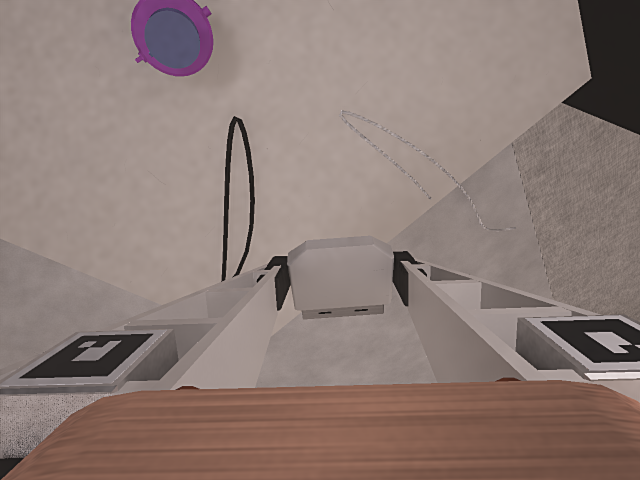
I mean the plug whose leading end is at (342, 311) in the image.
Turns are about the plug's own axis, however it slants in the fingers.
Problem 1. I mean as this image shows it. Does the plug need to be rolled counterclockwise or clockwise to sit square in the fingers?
clockwise
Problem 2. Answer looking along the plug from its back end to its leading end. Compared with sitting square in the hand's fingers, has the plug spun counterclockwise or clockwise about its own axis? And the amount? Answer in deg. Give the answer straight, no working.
counterclockwise, 3°
